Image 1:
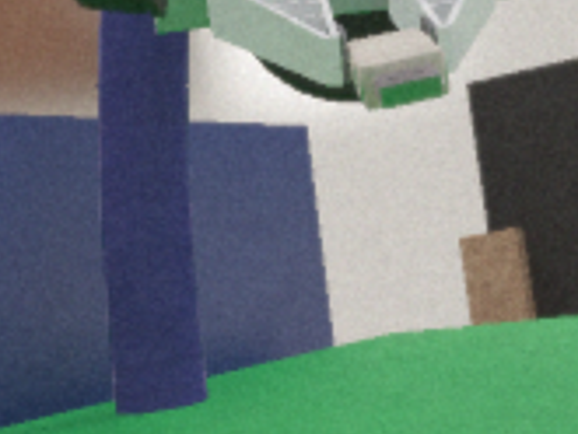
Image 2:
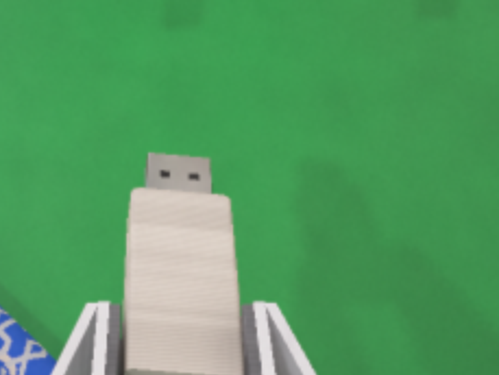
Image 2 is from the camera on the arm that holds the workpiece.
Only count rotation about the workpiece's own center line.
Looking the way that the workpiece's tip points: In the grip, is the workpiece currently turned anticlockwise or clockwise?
clockwise
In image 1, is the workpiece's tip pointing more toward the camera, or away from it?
toward
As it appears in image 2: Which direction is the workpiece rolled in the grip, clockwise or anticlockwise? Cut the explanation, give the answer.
clockwise
